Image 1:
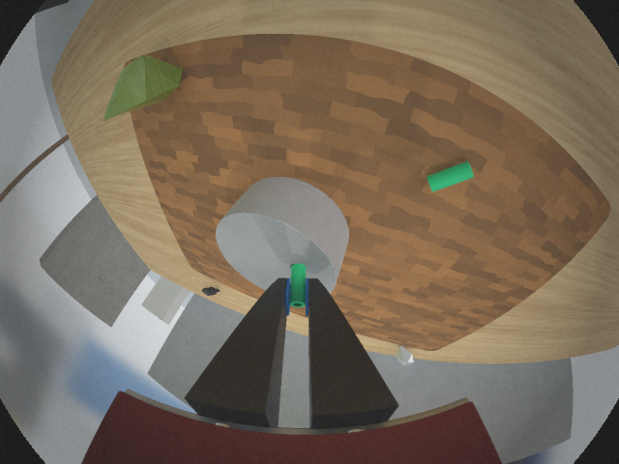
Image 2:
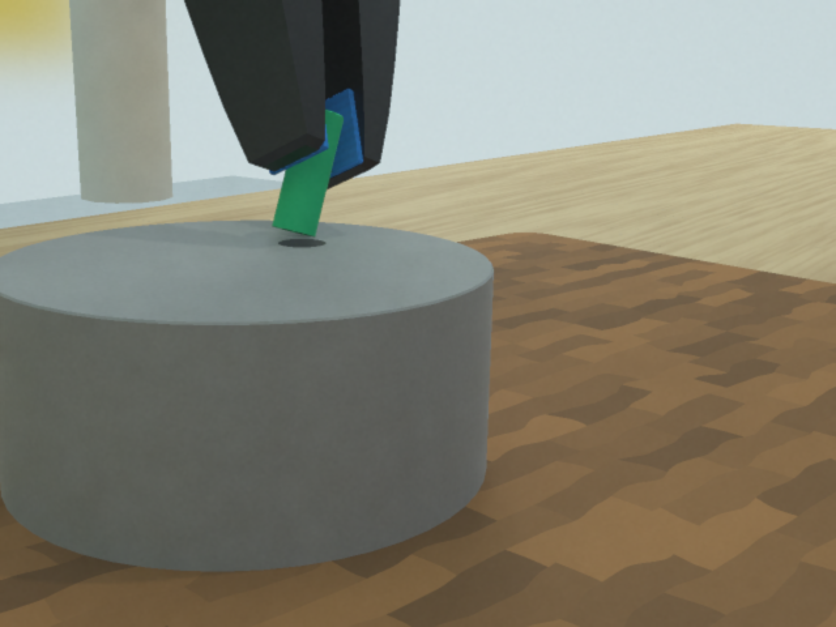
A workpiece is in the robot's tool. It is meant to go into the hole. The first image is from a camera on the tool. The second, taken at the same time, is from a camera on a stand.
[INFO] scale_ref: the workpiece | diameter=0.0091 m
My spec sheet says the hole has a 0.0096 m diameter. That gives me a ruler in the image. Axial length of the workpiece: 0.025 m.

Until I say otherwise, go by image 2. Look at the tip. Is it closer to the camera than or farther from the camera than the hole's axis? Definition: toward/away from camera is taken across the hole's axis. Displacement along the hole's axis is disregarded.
Farther

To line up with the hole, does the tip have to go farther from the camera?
No

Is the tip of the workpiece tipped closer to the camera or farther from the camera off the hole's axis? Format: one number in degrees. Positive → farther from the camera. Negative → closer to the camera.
-12

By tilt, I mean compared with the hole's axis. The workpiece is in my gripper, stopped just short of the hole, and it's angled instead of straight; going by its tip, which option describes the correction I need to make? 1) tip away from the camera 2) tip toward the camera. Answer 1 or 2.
1

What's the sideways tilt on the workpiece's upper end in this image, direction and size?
Right, 14°

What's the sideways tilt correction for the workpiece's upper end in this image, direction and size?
Left, 14°
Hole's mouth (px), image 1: (297, 268)
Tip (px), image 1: (298, 267)
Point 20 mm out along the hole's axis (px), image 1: (285, 294)
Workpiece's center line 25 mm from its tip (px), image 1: (297, 304)
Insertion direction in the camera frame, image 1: [0.31, -0.68, 0.66]
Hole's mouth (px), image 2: (302, 243)
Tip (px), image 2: (293, 231)
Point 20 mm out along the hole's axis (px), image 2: (301, 142)
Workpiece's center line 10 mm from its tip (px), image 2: (305, 183)
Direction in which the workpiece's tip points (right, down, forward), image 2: [-0.24, 0.97, 0.01]
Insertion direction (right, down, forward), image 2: [-0.02, 0.97, 0.25]
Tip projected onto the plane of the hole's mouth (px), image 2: (293, 239)
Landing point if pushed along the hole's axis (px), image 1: (299, 265)

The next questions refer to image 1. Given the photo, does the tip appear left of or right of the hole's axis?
Right

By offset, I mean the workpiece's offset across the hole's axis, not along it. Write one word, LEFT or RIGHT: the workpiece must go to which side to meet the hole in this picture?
LEFT
